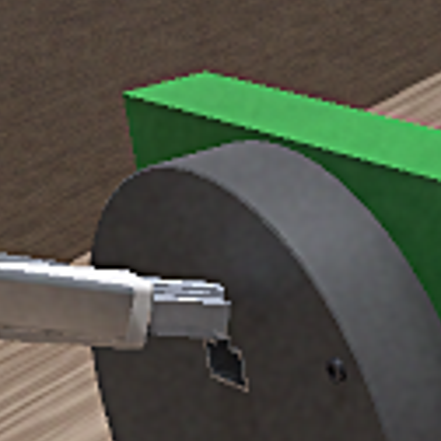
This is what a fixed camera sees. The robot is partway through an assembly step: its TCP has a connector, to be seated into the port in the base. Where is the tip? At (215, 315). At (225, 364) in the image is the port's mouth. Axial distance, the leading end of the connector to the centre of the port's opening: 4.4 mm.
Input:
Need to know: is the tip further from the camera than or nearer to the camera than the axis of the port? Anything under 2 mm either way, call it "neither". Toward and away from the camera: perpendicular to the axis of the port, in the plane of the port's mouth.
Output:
nearer
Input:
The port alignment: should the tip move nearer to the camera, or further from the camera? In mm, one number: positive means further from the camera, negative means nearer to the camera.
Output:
12.2
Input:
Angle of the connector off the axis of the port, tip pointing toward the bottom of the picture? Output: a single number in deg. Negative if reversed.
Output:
22
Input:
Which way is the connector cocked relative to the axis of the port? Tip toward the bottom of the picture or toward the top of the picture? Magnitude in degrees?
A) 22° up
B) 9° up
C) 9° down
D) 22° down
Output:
D
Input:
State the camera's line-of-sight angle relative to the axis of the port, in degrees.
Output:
64°
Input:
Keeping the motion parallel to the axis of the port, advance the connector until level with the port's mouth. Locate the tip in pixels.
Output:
(236, 307)
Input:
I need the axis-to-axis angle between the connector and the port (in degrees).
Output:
22°
